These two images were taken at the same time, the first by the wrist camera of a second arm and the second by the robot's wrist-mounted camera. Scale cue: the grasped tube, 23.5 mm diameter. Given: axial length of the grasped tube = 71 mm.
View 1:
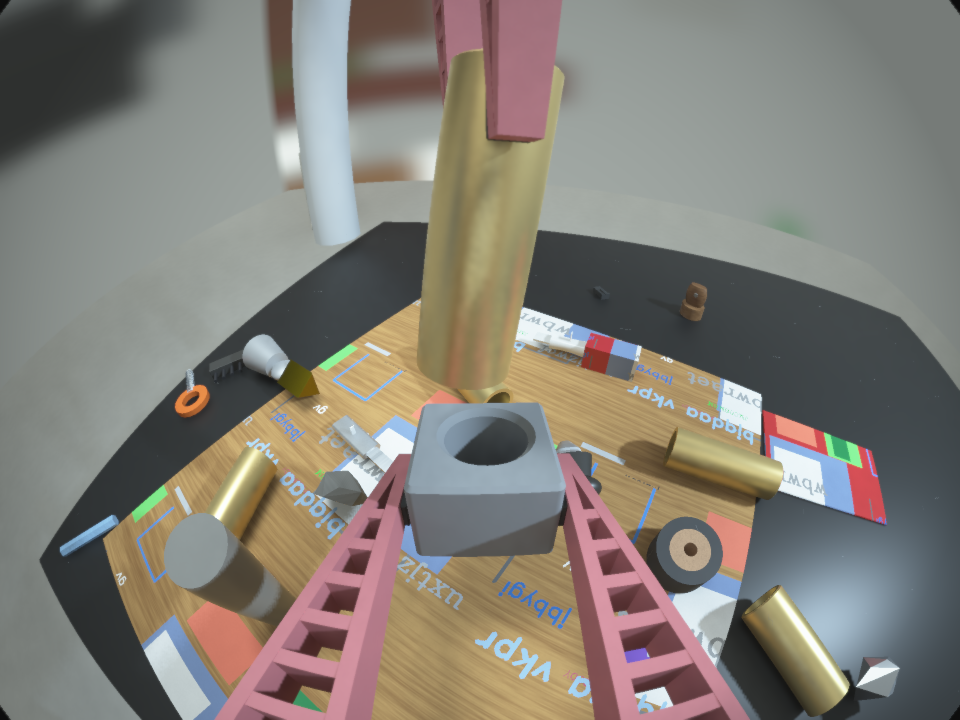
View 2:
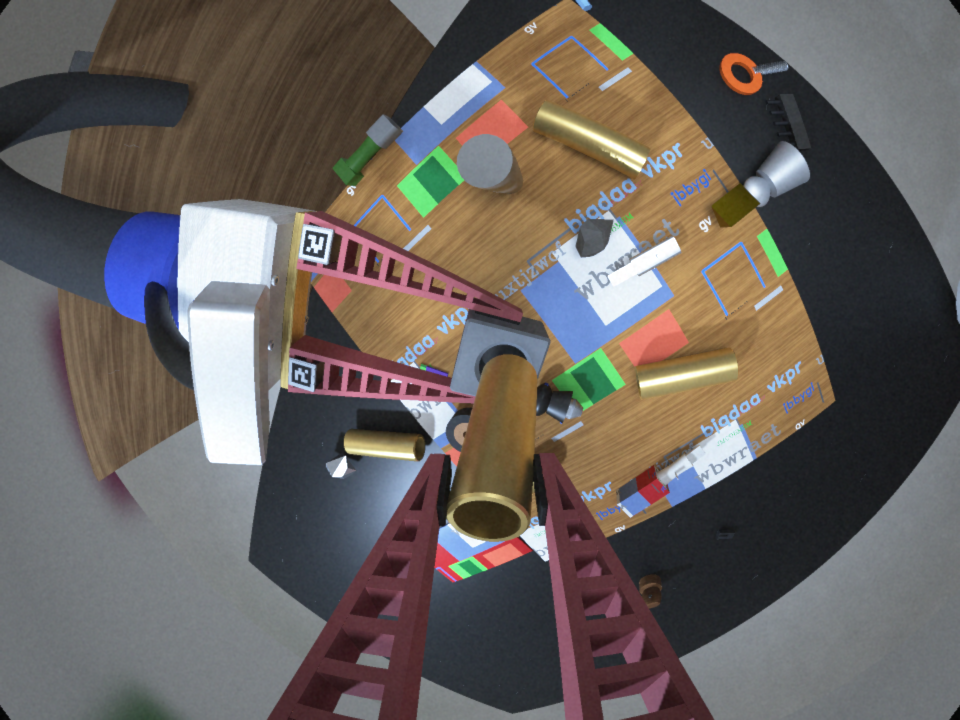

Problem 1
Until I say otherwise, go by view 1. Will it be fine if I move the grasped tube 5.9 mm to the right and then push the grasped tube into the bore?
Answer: Not yet. Tilt the grasped tube's rear end 8.4° to the left and 5.2° away from the viewer, pivoting on its tip. Then make that move, and slide it straight in.
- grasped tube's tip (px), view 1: x=462, y=363
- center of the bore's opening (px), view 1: x=486, y=433
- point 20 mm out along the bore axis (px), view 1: x=486, y=369
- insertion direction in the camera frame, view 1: [0.00, 0.91, 0.41]
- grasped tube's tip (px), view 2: x=509, y=378
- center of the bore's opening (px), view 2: x=503, y=369
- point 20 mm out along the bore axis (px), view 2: x=505, y=388
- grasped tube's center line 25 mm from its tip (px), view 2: x=503, y=416
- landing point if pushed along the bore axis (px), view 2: x=507, y=358
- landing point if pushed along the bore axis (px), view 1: x=465, y=433

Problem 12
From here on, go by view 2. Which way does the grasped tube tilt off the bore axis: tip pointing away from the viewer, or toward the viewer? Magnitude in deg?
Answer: 6.1° toward

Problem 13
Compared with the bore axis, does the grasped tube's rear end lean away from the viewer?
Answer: yes
